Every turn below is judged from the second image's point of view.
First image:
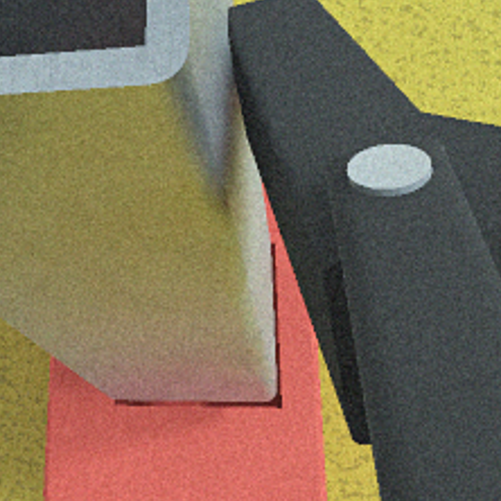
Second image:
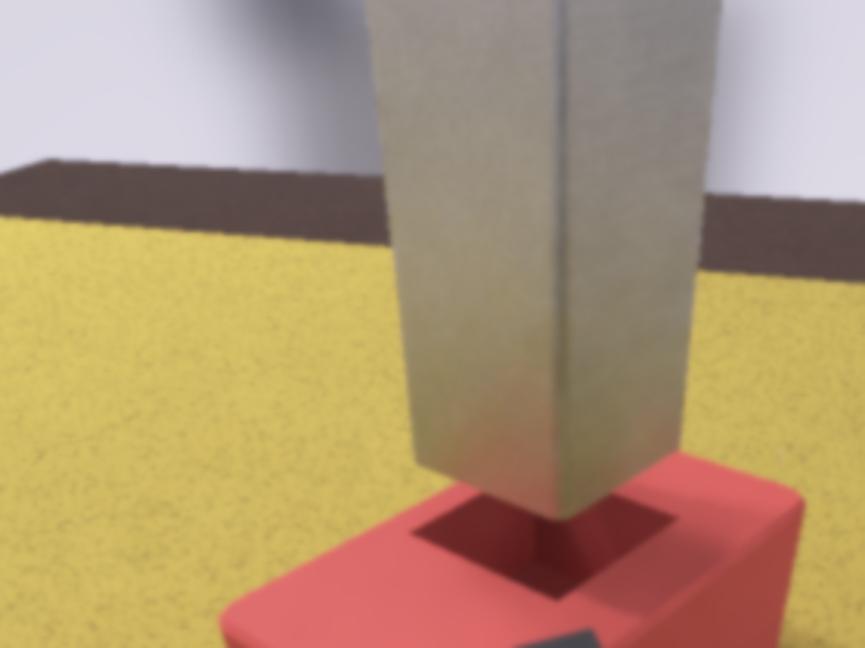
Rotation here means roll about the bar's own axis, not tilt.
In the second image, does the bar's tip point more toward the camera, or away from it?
Away

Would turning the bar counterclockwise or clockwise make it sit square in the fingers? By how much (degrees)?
Counterclockwise, 11.8°
